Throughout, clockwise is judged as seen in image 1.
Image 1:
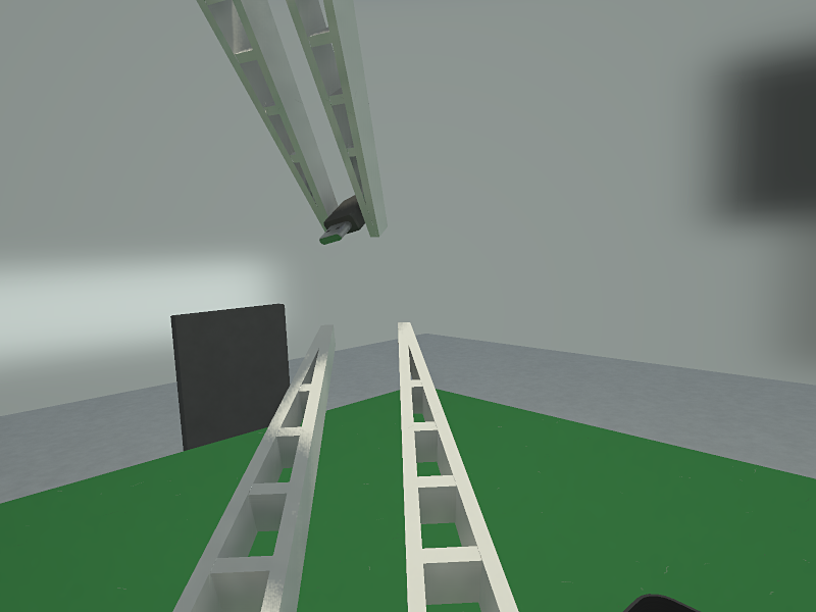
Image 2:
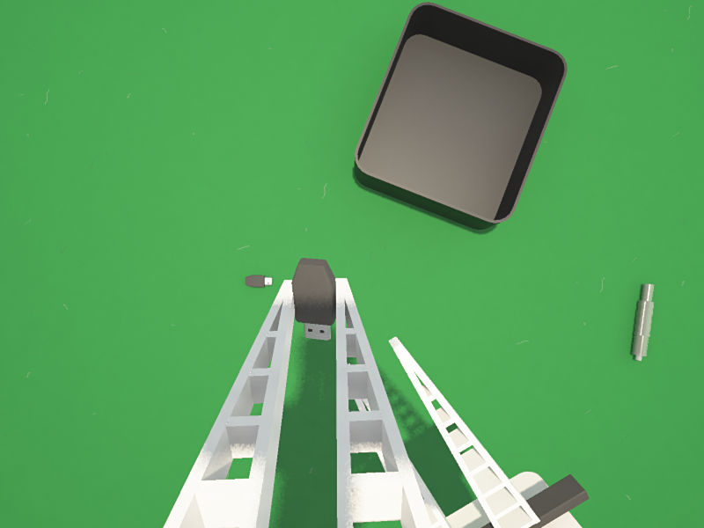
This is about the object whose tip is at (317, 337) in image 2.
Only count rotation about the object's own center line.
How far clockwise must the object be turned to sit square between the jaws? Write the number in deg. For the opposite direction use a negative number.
+13
